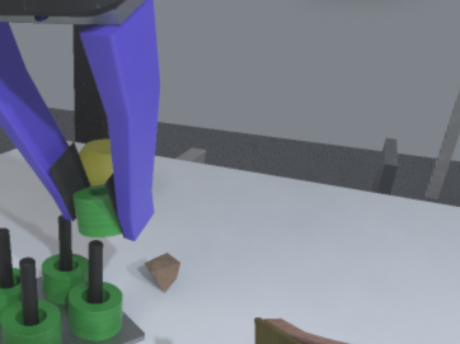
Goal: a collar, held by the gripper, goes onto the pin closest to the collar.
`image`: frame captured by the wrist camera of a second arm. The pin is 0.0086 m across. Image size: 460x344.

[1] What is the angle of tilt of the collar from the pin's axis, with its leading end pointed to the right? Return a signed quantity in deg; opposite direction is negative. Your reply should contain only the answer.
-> 8
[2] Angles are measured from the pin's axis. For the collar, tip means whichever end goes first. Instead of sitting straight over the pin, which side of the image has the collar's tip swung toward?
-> Right
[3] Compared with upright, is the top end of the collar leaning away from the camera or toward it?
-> away
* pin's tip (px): (95, 242)
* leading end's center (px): (107, 226)
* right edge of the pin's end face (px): (102, 242)
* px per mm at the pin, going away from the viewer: 0.8
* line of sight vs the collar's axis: 71°
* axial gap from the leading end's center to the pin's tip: 11 mm
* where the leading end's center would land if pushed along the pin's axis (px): (107, 244)
